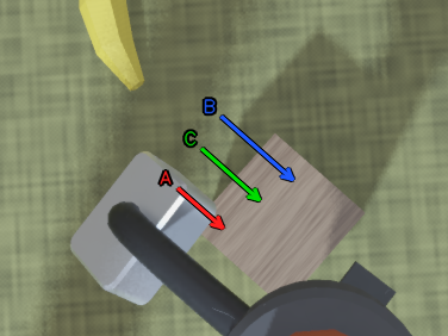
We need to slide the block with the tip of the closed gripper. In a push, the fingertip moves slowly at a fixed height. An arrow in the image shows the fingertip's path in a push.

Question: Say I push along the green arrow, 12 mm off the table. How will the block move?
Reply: It slides along with almost no turn.
